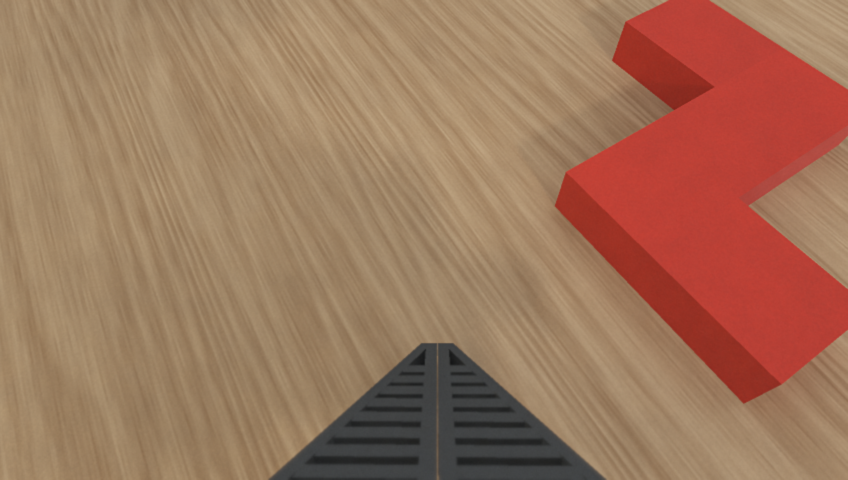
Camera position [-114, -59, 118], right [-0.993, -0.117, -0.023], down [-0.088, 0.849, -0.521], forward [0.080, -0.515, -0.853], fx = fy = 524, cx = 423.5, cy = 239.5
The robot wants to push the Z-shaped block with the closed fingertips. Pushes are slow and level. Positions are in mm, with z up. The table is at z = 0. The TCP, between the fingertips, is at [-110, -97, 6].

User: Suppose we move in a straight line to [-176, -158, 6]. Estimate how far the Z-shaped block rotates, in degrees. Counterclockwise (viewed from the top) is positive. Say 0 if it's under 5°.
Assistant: 0
